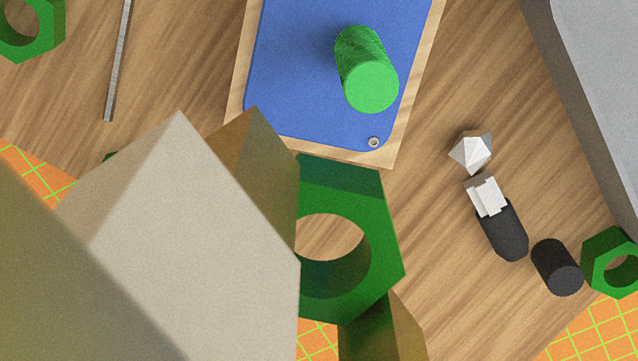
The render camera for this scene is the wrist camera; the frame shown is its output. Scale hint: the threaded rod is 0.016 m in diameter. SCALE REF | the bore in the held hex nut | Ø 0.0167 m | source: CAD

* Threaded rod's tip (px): [371, 88]
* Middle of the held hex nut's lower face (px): [322, 222]
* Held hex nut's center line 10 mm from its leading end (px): [322, 247]
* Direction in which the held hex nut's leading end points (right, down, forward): [0.00, -0.39, 0.92]
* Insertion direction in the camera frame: [-0.04, -0.44, 0.90]
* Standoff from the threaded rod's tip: 66.0 mm
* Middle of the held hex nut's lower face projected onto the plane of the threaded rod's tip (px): [311, 105]
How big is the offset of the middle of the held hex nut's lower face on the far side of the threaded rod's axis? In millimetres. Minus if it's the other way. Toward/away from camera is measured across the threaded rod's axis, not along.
1.0
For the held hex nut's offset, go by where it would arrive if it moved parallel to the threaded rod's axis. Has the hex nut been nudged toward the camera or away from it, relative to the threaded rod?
Away from it
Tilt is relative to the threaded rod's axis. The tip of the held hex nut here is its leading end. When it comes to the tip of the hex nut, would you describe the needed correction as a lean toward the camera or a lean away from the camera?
Toward
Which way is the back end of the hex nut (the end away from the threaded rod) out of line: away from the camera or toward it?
Toward it
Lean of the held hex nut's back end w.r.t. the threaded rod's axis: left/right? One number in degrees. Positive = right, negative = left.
-2
